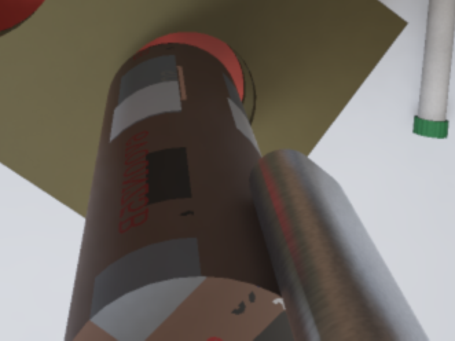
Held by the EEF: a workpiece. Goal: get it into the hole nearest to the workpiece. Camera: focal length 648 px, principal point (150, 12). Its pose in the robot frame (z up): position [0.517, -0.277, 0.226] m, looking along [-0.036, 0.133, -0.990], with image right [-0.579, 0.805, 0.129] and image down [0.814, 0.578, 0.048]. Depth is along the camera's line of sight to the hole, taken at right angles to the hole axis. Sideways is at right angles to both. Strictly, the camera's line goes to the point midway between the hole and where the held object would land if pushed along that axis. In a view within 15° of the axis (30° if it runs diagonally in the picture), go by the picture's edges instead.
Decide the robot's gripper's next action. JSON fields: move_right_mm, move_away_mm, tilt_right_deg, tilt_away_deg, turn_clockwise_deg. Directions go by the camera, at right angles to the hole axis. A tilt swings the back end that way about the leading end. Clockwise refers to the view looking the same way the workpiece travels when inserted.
{"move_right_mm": 4.1, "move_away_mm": 2.7, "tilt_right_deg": 7, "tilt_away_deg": -4, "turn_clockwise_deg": -4}
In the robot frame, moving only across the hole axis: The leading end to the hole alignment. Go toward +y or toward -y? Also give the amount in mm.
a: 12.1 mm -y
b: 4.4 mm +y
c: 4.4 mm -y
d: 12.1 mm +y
b
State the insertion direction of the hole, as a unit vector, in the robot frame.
[-0.09, 0.00, -1.00]
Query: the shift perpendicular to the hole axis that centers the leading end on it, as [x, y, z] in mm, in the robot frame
[-2.2, 4.4, 0.2]
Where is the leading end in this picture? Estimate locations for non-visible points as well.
(172, 105)
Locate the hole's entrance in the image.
(186, 102)
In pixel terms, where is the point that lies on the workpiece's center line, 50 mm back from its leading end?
(180, 190)
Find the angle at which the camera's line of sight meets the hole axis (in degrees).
17°
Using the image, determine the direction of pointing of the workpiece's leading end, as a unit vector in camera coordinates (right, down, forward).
[0.00, -0.24, 0.97]
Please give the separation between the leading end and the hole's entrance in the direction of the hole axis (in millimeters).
6.6 mm
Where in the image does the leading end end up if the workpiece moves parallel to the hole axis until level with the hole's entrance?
(170, 100)
